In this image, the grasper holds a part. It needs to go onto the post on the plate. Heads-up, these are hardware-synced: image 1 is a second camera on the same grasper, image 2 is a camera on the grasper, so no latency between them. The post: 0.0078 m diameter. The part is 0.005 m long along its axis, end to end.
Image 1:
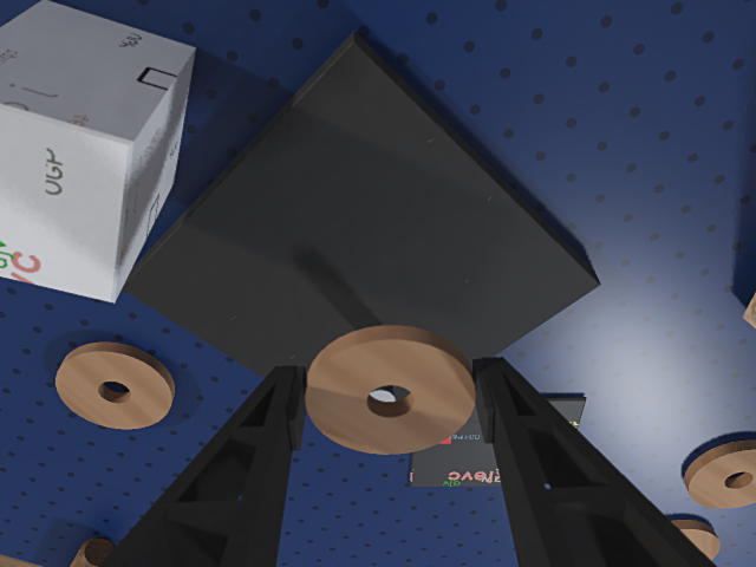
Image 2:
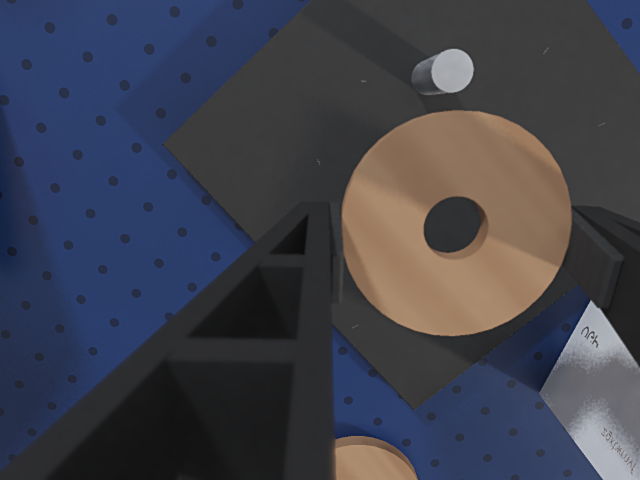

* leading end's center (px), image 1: (389, 385)
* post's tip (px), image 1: (380, 400)
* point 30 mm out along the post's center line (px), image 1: (382, 500)
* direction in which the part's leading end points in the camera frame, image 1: [-0.01, -0.62, 0.78]
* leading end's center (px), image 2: (449, 222)
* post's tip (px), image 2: (452, 70)
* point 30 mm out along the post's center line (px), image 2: (503, 56)
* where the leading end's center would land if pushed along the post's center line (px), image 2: (428, 203)
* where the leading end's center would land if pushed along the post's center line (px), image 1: (387, 328)

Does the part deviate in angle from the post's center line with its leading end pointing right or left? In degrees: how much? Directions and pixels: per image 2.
0°

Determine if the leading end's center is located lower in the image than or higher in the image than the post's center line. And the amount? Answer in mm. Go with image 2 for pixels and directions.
25.1 mm lower

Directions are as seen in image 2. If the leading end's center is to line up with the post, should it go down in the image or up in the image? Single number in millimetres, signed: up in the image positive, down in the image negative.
25.1

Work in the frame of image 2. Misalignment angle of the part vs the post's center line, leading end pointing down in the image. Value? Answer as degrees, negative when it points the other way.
1

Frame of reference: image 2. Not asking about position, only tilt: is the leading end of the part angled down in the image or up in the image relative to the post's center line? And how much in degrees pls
1° down
